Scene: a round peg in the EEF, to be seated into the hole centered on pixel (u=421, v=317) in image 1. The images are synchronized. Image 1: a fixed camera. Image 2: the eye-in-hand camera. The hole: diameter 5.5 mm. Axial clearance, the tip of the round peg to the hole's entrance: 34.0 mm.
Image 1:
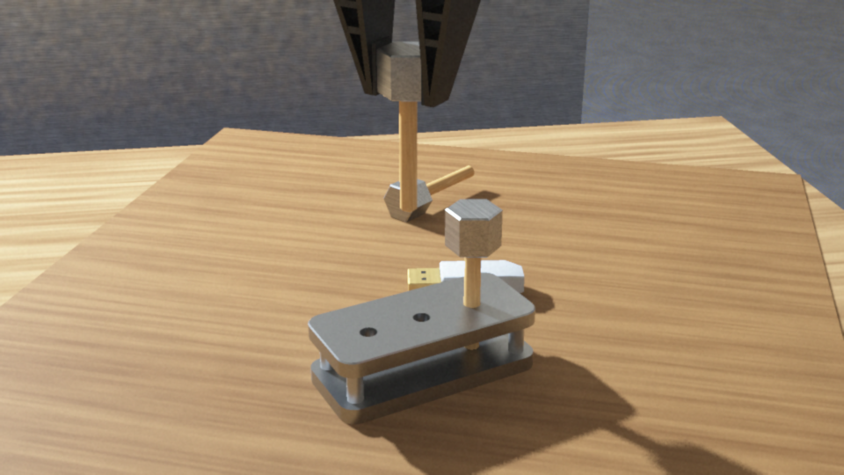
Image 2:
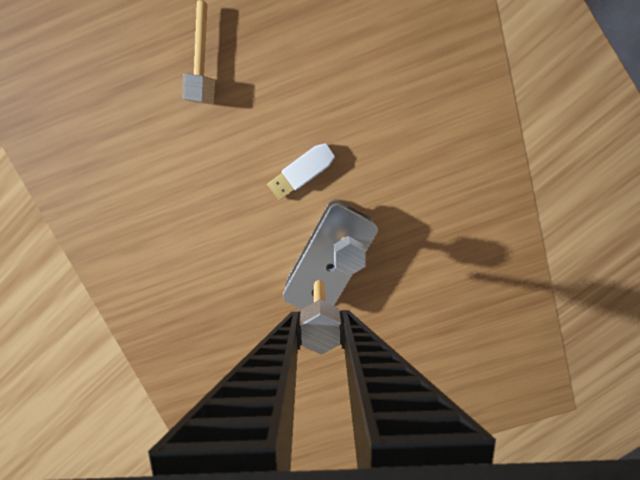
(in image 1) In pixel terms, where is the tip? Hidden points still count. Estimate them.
(408,209)
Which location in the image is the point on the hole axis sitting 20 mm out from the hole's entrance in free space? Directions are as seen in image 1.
(421,260)
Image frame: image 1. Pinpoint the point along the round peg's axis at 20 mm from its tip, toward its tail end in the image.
(408,146)
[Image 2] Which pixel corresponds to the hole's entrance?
(330,267)
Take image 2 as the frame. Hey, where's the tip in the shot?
(319,284)
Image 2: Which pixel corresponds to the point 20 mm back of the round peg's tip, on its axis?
(319,301)
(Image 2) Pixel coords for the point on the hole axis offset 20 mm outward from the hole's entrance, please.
(331,280)
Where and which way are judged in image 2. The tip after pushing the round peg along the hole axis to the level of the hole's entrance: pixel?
(319,262)
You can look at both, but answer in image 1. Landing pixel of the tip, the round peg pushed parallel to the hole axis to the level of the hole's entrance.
(409,307)
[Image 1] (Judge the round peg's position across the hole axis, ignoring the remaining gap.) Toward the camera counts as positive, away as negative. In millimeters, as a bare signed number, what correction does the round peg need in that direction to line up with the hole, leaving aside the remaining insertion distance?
6.4
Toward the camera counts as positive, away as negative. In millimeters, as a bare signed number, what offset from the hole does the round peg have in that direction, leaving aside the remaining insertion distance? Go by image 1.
-6.4
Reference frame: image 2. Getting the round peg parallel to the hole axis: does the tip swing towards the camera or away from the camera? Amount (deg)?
0°
